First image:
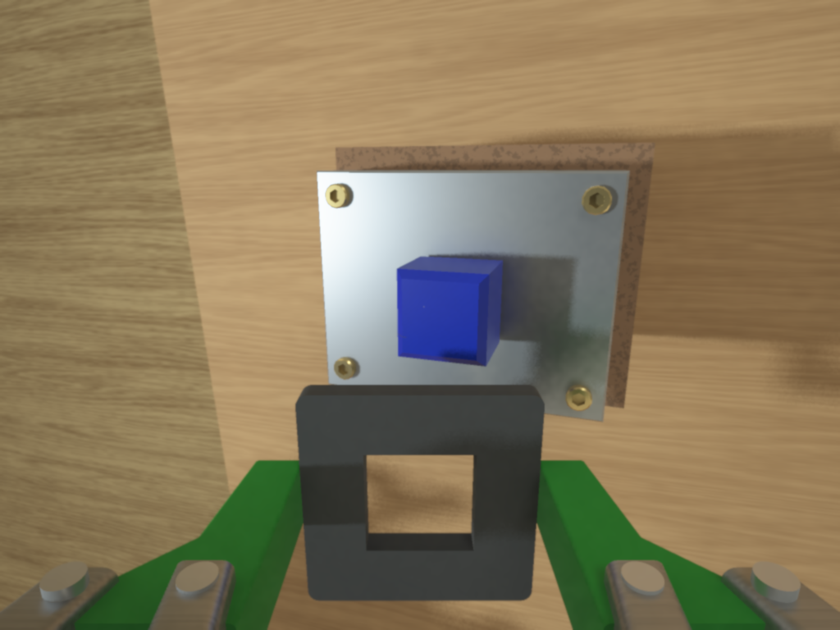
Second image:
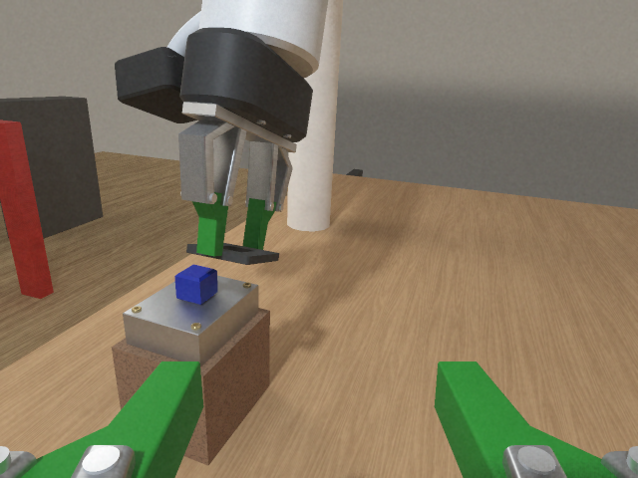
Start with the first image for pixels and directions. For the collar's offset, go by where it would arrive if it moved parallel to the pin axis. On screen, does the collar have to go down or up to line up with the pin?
Up
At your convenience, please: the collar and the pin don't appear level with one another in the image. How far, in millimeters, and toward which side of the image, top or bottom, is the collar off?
Toward the bottom, 27.1 mm
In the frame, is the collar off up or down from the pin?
down
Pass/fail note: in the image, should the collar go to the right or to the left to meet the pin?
To the left
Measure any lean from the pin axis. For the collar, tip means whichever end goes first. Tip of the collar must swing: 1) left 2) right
2
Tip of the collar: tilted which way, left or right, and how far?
18° to the left
